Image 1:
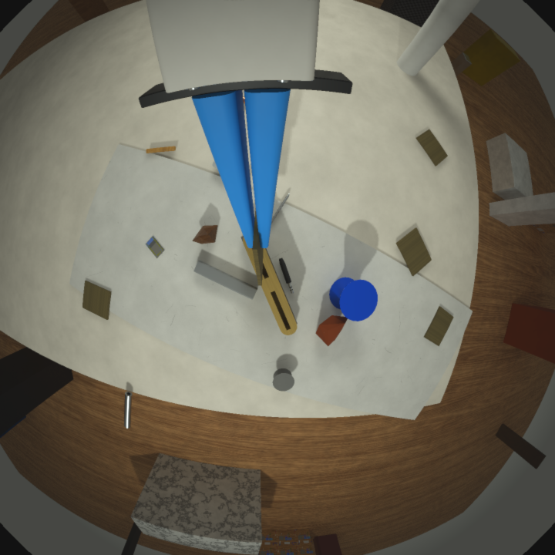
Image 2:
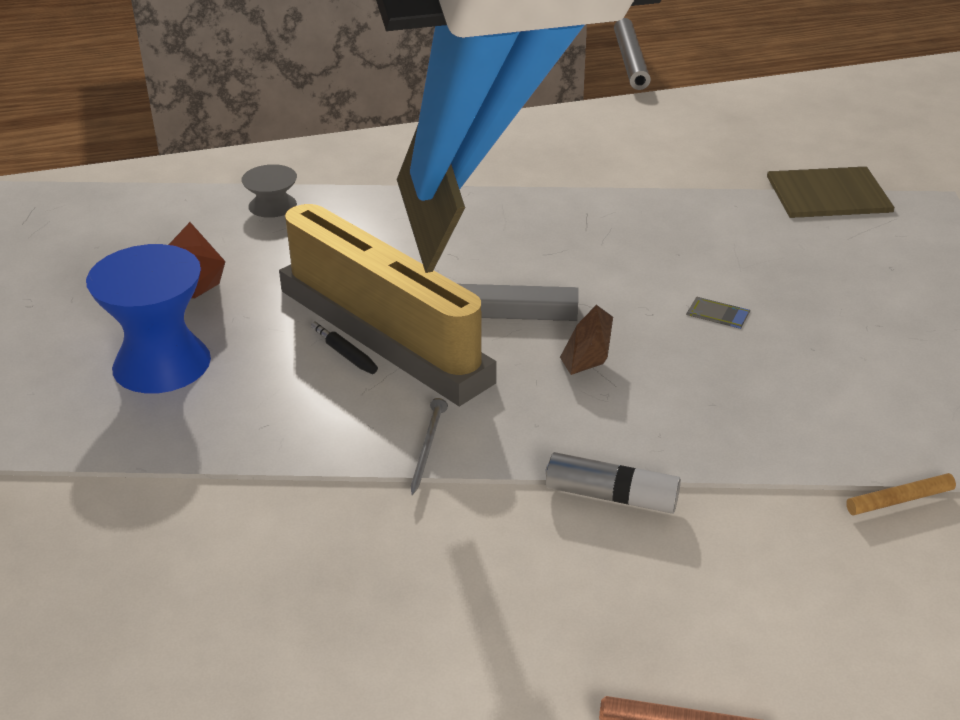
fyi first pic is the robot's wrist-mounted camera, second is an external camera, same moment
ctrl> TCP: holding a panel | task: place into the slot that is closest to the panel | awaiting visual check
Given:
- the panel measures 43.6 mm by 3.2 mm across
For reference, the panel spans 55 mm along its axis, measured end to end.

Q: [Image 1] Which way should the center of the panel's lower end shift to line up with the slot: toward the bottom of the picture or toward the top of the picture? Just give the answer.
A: up

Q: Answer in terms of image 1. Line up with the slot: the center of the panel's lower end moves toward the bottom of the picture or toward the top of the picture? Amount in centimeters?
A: up, 0.56 cm

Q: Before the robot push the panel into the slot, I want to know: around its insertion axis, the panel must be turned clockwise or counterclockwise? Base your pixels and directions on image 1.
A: Counterclockwise

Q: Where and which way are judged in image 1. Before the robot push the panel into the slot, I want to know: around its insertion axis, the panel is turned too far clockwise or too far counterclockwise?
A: Too far clockwise

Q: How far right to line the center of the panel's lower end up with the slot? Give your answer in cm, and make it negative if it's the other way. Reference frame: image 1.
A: -0.30

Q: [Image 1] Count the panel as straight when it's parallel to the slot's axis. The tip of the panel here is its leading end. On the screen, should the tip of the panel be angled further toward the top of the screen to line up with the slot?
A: Yes

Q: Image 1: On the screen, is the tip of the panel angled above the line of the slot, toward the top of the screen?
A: No

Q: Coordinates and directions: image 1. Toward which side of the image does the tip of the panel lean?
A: Right
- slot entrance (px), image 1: (258, 257)
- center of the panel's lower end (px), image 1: (261, 264)
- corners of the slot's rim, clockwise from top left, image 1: (247, 238), (252, 236), (269, 277), (264, 278)
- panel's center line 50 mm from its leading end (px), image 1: (257, 229)
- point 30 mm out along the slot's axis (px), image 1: (257, 258)
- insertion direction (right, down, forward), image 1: [-0.06, -0.10, 0.99]
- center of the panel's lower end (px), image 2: (414, 225)
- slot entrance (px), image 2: (427, 283)
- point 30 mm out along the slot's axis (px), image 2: (425, 222)
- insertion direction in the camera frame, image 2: [0.01, 0.79, 0.61]
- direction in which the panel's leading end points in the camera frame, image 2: [-0.25, 0.37, 0.90]
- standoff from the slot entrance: 2.63 cm
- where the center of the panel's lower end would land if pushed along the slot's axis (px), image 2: (416, 278)
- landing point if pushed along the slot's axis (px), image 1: (261, 263)

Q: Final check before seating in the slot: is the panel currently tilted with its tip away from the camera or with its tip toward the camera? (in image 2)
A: It is tilted with its tip 31° away from the camera.

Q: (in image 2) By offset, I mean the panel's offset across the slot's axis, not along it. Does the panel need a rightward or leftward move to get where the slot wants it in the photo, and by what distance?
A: Rightward, 4.6 mm

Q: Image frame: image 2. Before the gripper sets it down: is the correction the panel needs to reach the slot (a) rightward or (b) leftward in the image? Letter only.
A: a
